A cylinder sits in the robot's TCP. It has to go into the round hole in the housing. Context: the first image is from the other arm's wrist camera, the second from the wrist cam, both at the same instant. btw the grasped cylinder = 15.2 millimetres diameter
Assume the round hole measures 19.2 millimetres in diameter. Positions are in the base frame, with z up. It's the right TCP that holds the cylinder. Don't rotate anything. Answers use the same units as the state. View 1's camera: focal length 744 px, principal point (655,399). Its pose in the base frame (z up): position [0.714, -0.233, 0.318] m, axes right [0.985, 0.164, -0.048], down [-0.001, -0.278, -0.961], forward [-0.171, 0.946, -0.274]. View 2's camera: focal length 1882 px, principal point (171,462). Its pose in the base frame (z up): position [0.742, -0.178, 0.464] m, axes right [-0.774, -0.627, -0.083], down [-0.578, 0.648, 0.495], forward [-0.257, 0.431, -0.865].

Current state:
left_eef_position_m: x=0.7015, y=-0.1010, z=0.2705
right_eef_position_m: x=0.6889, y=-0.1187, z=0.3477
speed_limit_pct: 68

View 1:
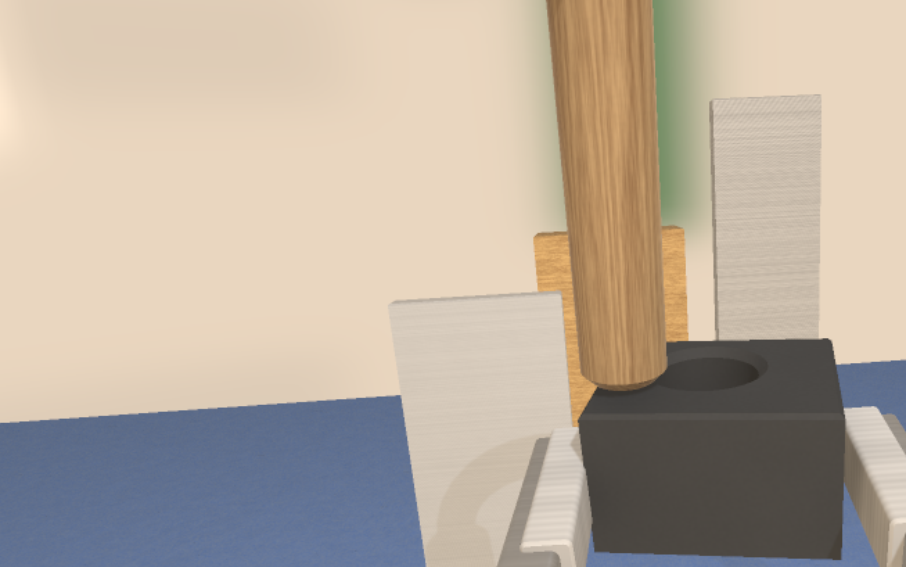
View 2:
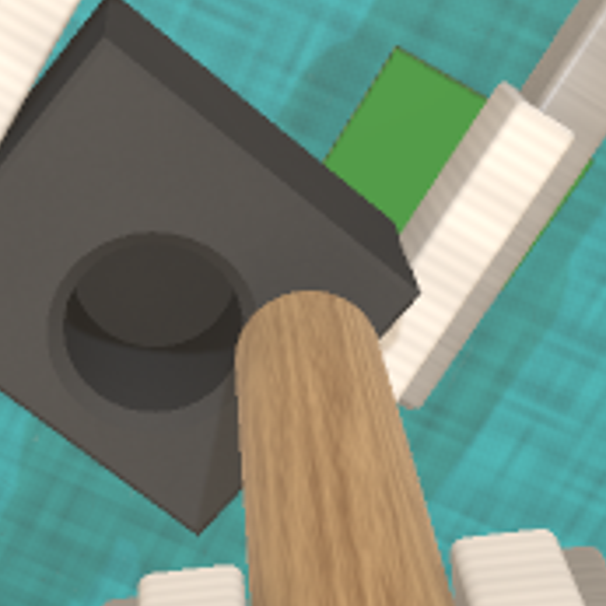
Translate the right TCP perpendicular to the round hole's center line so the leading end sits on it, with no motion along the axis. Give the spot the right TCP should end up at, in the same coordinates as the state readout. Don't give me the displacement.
x=0.7024, y=-0.1098, z=0.3489
